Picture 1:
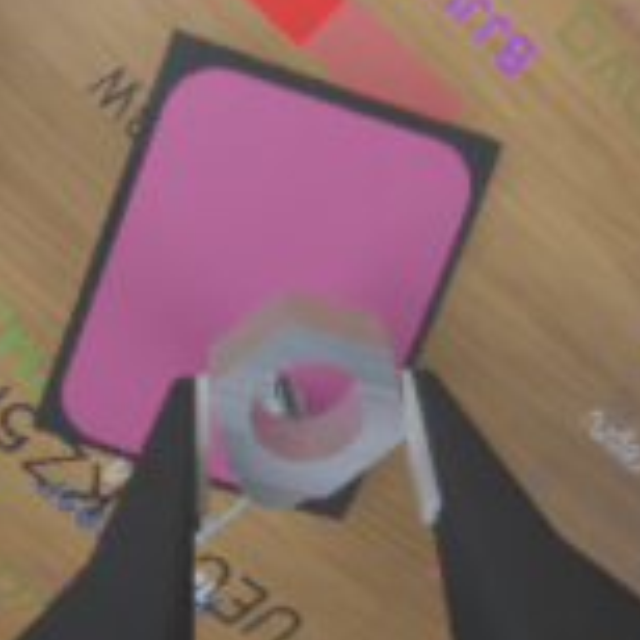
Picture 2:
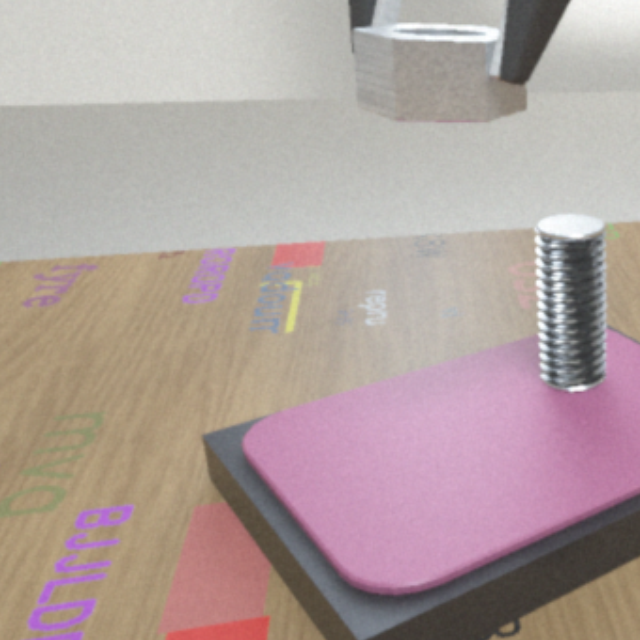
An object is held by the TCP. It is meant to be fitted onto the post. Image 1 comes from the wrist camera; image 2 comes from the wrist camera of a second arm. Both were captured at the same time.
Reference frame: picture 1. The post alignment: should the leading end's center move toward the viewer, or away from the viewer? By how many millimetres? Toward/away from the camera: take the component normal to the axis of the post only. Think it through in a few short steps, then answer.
Picture 1: leading end at [300, 373], post at [277, 479]
Picture 2: leading end at [443, 109], post at [571, 224]
Let g be the gap along the axis, d the offset away from picture 1's camera, and s the offset to the right in picture 1
s ≈ 6.9 mm
In picture 1 it looks -16.0 mm out along the axis: 0.5 g + 0.87 d - 0.03 s = -16.0
In picture 2 it looks 21.0 mm out along the axis: 0.95 g + 0.28 d + 0.14 s = 21.0
Solving: g = 31.8 mm, d = -36.4 mm
So: Away, 36.4 mm
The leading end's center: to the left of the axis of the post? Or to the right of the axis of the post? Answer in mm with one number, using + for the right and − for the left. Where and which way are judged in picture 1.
6.9
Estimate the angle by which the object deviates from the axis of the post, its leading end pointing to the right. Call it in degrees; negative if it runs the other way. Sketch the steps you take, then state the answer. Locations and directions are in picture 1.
Leading end at [300, 373]
10 mm back along its center line: [306, 402]
If it were straight, that would be at [306, 400]
The difference has a component of 0.6 px to the left
At about 7.07 px/mm, that's 0.6 / 7.07 = 0.1 mm
Its back end leans asin(0.1 / 10) = 1° that way, so its leading end points to the right
So: 1
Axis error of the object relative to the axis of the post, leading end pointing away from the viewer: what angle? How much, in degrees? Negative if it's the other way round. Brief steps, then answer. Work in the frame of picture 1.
If it were straight, the object would be seen about 24° from end-on
It's seen about 26° from end-on
Its back end leans 26 - 24 = 2° away from the viewer, so its leading end points toward the viewer
So: -2
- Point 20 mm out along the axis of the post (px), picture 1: [284, 532]
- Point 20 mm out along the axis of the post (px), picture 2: [569, 136]
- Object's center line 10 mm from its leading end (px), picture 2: [441, 53]
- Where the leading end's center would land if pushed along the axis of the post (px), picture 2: [454, 273]
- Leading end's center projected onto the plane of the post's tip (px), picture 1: [285, 306]
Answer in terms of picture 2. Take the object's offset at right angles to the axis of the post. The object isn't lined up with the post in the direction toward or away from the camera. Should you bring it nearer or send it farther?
Farther
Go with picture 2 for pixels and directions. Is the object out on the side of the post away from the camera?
No
